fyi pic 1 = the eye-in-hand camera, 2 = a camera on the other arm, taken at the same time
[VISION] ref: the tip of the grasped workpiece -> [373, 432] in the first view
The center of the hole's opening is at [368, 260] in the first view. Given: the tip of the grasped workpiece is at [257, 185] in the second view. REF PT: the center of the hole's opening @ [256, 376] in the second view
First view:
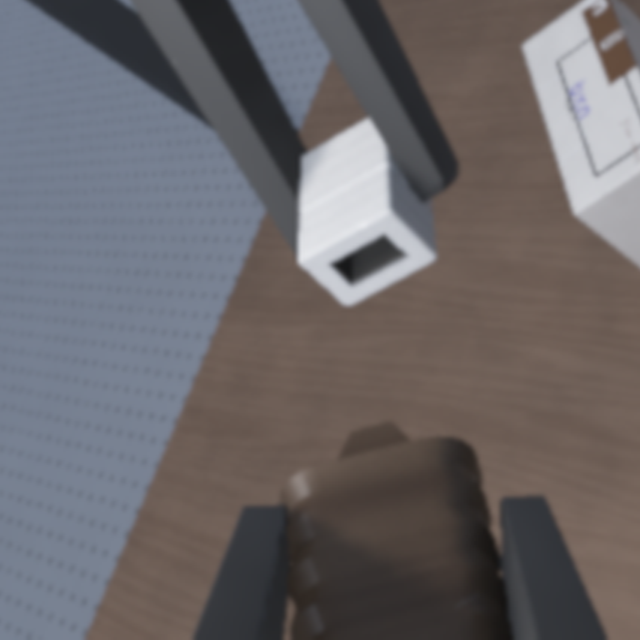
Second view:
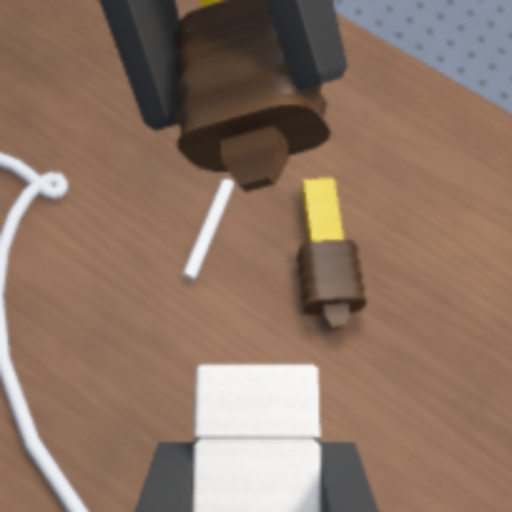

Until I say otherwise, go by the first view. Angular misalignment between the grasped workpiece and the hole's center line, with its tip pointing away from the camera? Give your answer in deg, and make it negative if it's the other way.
-2
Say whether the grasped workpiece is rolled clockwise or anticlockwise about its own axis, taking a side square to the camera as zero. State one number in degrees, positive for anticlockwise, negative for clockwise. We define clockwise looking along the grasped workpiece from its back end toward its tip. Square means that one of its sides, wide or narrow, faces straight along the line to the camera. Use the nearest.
+6
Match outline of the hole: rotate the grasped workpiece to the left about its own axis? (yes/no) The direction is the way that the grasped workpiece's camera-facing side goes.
yes
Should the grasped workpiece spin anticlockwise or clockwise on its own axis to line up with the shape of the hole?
anticlockwise
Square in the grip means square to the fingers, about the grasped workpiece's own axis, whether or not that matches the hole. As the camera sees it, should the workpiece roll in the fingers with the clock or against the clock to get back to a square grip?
with the clock
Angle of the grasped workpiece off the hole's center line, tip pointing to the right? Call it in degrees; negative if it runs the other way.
-6
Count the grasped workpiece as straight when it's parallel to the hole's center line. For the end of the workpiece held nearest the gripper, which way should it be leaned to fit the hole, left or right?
left
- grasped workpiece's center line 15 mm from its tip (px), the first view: [390, 539]
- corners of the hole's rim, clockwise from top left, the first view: [330, 264], [384, 235], [405, 256], [352, 285]
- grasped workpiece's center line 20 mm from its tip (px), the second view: [249, 81]
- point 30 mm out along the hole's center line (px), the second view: [256, 184]
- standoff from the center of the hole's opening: 30.0 mm
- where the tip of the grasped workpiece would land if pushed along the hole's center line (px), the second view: [257, 376]
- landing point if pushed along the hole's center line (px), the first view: [368, 260]
